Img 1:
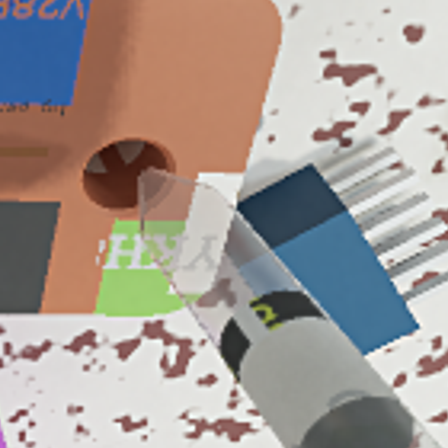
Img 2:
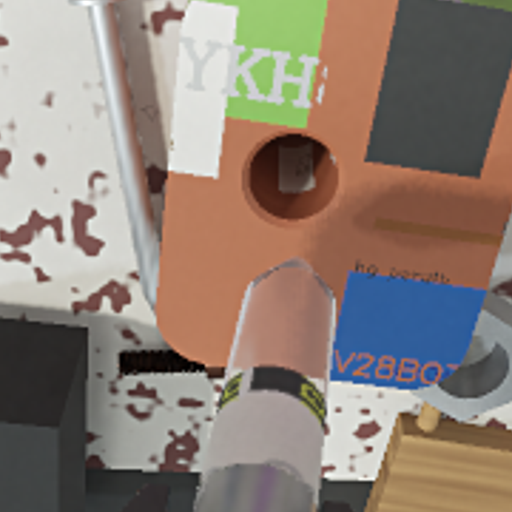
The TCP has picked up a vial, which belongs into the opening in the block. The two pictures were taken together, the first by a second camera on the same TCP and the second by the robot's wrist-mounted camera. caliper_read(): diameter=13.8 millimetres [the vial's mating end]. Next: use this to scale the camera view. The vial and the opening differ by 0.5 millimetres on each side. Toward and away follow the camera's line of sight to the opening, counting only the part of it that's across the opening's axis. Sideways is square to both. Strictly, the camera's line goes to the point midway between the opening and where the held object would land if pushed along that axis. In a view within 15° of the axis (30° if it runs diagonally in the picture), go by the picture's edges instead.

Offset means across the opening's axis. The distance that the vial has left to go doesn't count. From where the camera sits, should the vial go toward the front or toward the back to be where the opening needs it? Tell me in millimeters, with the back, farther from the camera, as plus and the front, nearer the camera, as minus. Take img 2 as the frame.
-9.0 mm

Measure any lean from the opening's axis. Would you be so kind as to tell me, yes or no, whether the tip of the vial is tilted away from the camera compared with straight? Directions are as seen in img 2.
No

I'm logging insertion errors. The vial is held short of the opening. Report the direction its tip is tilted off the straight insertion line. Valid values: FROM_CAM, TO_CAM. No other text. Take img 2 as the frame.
TO_CAM

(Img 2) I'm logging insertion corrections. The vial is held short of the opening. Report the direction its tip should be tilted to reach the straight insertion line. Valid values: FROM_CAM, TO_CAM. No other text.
FROM_CAM

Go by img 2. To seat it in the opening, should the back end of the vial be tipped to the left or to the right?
right
